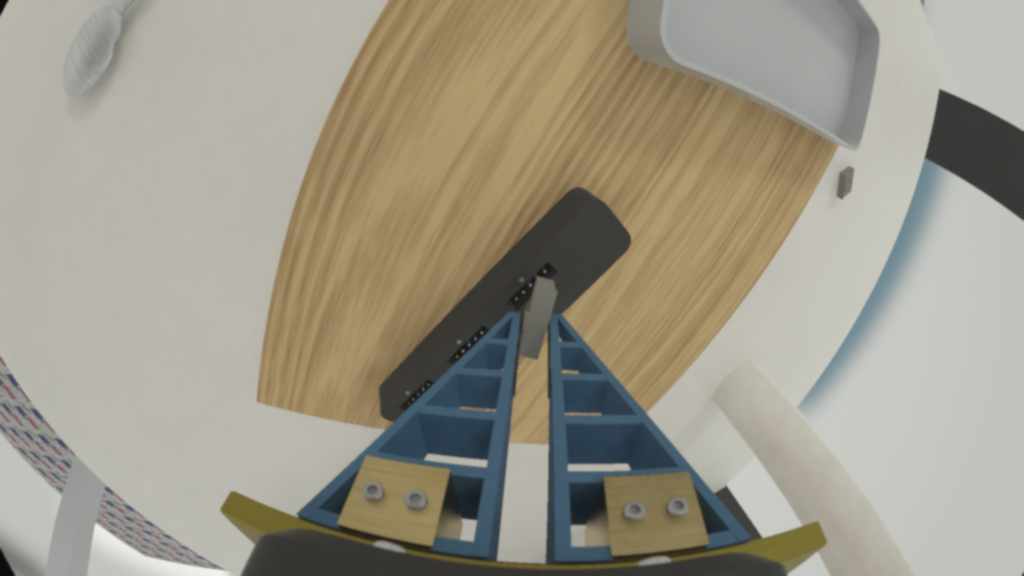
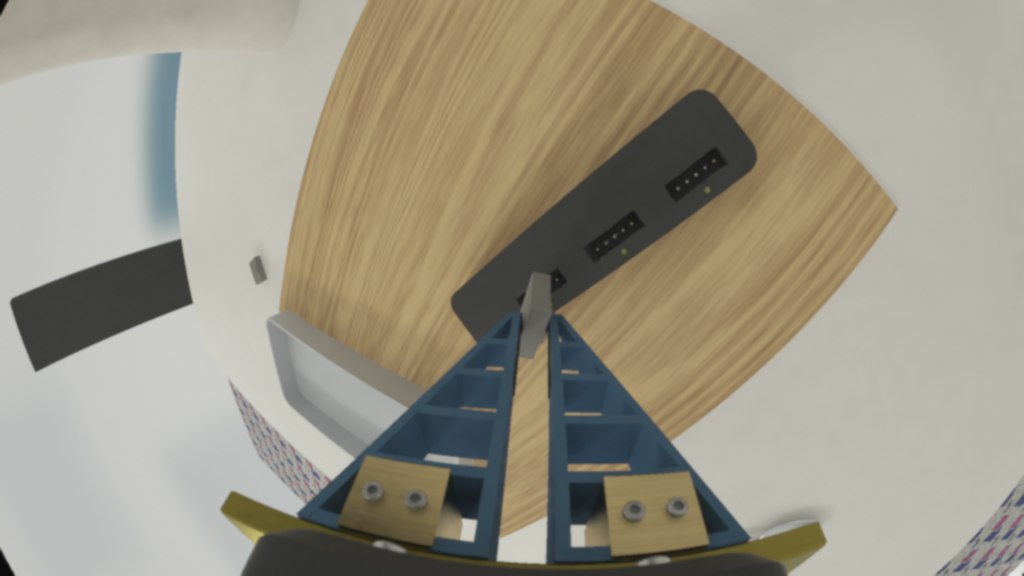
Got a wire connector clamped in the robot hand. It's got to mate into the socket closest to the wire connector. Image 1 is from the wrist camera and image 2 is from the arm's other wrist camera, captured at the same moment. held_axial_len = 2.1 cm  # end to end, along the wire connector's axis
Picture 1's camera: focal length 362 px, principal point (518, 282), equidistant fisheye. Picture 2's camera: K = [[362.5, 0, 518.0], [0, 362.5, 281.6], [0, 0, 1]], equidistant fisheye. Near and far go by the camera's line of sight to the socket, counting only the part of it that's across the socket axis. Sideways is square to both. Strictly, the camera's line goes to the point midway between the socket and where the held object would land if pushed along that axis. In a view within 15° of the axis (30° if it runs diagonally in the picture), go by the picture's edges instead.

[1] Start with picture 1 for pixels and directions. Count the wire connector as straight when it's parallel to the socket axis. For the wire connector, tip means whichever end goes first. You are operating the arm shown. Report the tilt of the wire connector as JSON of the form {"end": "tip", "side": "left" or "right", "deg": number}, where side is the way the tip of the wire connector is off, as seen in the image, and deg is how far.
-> {"end": "tip", "side": "right", "deg": 8.6}
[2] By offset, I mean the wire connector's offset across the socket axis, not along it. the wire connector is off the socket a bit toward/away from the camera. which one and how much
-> away, 0.9 mm
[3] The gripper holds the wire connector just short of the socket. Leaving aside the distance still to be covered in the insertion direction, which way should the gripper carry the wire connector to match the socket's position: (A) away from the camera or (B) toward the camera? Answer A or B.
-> B
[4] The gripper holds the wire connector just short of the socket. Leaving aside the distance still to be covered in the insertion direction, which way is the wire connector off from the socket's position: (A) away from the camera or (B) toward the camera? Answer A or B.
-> A
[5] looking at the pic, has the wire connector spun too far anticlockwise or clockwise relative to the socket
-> anticlockwise
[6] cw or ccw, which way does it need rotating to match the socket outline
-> cw
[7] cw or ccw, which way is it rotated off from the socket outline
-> ccw
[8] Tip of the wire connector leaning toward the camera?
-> No
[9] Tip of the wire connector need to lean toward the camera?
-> Yes
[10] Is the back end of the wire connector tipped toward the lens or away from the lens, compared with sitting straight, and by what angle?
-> Toward the lens, 29.1°
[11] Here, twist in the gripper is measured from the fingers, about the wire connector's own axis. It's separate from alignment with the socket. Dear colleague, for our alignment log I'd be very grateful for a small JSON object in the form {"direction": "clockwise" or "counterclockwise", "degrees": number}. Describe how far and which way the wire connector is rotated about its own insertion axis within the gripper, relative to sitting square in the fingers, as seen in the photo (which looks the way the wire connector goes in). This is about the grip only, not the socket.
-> {"direction": "clockwise", "degrees": 12.2}
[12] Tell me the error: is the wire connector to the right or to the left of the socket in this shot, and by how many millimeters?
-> To the left, 2.2 millimeters
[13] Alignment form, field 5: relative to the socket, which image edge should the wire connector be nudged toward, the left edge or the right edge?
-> Right edge
